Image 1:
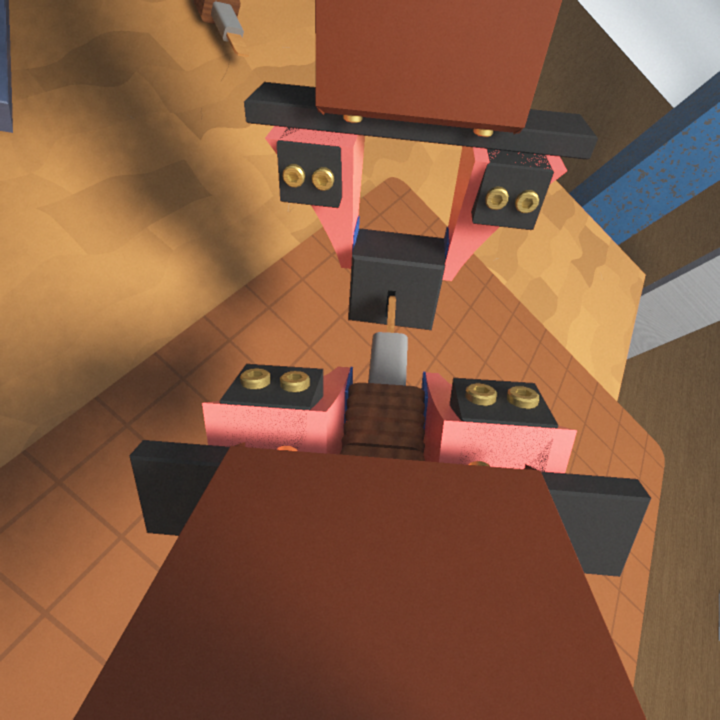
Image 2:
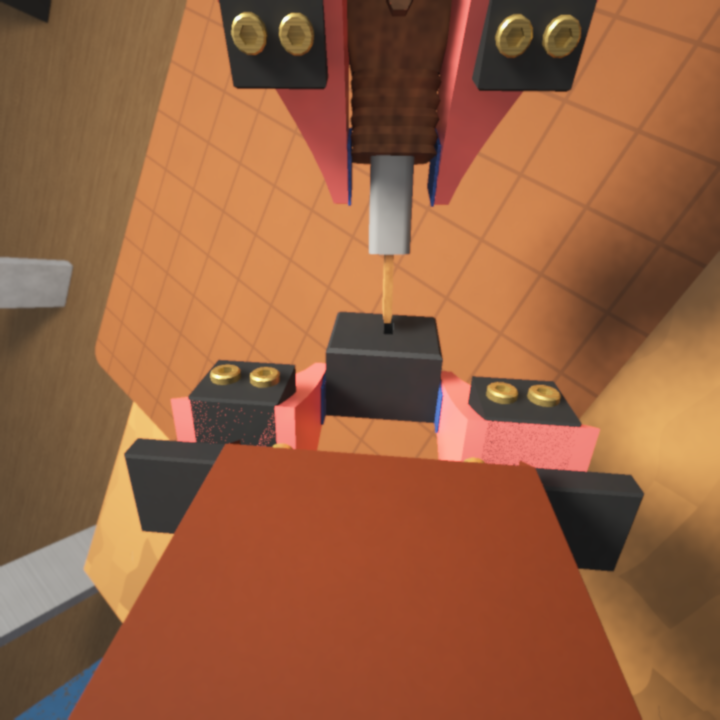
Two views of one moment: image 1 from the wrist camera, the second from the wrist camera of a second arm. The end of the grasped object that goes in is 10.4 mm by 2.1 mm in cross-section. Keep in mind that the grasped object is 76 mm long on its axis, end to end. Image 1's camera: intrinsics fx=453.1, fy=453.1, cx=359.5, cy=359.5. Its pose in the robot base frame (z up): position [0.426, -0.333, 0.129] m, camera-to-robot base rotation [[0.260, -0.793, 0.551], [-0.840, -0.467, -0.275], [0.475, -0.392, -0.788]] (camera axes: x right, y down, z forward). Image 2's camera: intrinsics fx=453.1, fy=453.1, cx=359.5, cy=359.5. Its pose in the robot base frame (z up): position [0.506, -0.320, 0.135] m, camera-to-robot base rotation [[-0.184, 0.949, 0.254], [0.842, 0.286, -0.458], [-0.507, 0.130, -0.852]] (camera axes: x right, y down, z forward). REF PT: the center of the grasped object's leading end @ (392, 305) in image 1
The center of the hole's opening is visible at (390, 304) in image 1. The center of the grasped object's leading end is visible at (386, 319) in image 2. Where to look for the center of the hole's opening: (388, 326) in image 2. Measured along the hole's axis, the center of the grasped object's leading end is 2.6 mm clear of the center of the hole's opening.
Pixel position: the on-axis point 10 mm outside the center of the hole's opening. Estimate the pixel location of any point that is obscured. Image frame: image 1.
(388, 321)
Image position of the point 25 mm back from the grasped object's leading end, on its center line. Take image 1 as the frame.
(388, 364)
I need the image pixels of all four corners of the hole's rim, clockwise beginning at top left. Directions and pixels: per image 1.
(387, 290), (395, 291), (392, 317), (384, 316)
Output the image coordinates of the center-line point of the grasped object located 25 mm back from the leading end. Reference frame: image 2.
(389, 226)
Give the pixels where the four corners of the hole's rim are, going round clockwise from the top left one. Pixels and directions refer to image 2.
(384, 318), (393, 318), (393, 334), (383, 334)
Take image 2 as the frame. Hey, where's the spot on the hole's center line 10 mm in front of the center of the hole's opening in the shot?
(390, 292)
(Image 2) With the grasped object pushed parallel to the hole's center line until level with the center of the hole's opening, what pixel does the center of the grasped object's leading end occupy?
(386, 328)
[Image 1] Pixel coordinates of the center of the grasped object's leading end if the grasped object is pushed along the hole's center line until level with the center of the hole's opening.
(392, 300)
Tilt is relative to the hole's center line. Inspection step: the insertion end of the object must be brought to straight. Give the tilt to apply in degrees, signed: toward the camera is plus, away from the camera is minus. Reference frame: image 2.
-11°
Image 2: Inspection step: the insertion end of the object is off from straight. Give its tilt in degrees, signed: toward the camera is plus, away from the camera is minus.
11°
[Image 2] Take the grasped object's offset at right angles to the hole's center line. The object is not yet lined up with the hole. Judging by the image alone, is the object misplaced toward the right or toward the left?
Toward the left
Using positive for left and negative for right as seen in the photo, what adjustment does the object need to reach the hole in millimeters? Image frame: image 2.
-0.7 mm
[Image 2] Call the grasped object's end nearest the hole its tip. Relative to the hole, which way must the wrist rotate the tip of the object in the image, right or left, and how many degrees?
Left, 2 degrees
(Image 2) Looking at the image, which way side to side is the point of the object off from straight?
Right
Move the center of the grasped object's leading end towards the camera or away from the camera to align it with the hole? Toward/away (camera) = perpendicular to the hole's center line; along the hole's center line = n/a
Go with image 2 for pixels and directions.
away
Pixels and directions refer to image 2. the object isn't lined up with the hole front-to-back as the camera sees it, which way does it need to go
back, away from the camera
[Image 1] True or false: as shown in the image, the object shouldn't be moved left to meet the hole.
False
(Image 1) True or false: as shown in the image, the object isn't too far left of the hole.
True
